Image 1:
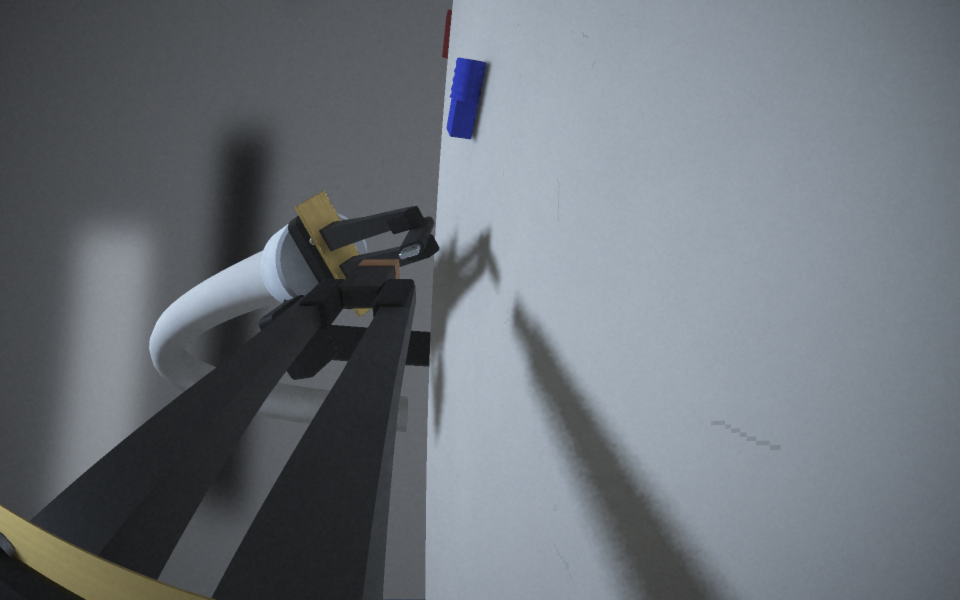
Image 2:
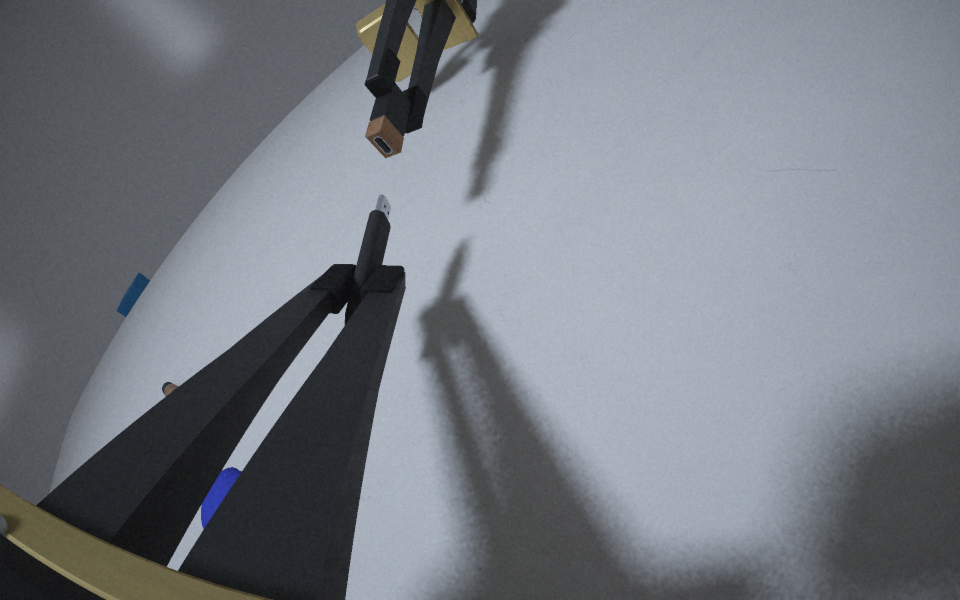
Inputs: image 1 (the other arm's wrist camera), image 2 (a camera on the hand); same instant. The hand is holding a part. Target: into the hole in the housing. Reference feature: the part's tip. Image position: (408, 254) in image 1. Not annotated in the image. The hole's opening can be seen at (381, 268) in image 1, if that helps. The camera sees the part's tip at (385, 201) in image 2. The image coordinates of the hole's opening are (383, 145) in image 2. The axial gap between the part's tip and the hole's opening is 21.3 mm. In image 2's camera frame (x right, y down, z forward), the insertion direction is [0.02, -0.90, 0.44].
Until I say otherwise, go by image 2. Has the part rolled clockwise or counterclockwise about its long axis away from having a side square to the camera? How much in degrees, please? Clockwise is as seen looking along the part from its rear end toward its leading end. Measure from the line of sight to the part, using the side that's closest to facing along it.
25.4° counterclockwise

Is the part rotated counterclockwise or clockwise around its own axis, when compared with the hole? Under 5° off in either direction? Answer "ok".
Clockwise

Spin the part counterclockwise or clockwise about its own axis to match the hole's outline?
Counterclockwise

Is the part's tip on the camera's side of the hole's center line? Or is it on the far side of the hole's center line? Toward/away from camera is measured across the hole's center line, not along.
Far side

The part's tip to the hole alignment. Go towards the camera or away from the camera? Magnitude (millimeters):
4.2 mm towards

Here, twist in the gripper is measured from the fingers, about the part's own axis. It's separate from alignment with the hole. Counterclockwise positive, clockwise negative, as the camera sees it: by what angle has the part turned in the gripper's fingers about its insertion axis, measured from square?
7.3°

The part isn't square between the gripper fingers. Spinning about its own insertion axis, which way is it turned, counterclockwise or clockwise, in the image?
counterclockwise

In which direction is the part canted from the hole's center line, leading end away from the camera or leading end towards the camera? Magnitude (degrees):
3.9° towards

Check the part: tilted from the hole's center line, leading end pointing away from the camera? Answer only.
No

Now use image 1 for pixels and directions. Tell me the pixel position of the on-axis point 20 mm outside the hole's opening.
(392, 253)

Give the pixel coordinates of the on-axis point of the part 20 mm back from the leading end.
(416, 238)

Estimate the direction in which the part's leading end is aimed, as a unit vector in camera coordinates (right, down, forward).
[-0.02, 0.43, -0.90]

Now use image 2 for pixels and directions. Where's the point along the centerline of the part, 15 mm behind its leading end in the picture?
(375, 240)

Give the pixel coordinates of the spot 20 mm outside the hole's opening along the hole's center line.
(373, 188)

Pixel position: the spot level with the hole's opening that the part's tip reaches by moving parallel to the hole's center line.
(393, 155)

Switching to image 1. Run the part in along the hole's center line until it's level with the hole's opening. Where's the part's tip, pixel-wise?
(399, 269)
